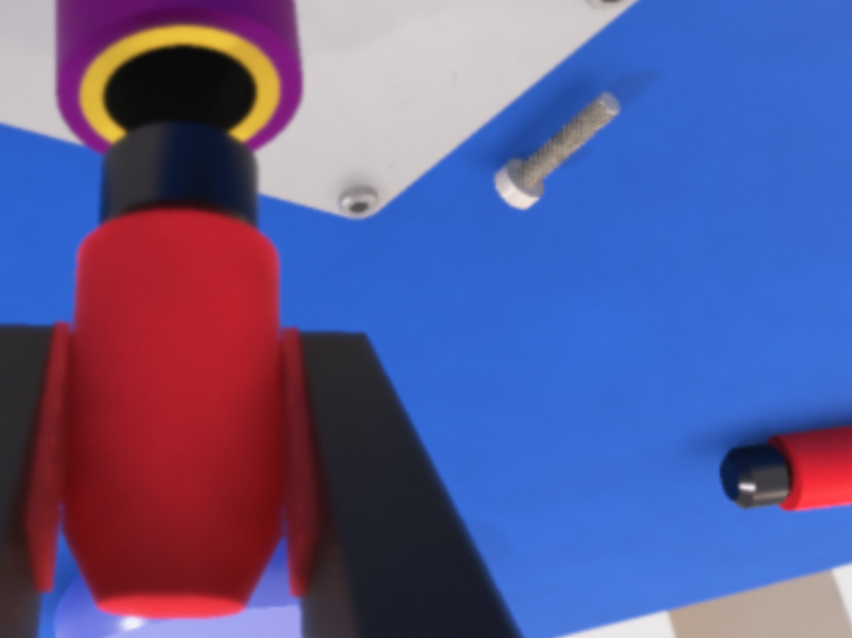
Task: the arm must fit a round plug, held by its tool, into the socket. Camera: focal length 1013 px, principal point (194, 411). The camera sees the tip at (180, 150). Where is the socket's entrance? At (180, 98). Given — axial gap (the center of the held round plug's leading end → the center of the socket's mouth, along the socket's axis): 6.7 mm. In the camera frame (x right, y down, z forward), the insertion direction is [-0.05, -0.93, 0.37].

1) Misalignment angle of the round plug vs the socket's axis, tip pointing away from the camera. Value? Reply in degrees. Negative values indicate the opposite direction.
-1

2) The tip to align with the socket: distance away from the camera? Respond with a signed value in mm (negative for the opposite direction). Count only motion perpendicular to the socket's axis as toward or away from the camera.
-0.5

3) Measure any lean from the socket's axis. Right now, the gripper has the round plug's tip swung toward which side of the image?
Right

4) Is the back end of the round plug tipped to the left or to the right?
left
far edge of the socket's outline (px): (182, 145)
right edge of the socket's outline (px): (257, 93)
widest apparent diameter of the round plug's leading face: 108 px
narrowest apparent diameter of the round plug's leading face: 63 px
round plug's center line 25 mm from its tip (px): (176, 359)
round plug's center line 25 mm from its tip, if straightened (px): (191, 356)
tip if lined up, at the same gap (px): (182, 147)
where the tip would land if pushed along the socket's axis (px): (178, 101)
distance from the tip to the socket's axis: 0.6 mm
